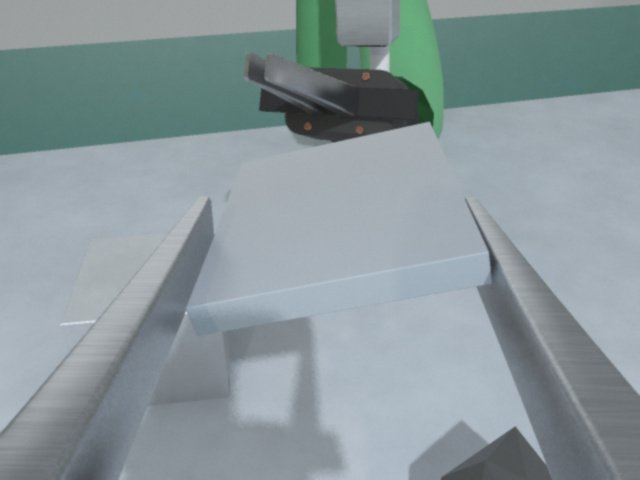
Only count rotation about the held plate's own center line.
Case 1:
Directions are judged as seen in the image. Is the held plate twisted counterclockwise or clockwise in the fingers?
counterclockwise
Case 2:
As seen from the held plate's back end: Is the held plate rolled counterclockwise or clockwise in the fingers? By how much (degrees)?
counterclockwise, 13°
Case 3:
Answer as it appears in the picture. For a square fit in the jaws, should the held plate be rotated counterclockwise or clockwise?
clockwise
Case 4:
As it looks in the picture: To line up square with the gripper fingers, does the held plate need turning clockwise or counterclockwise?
clockwise
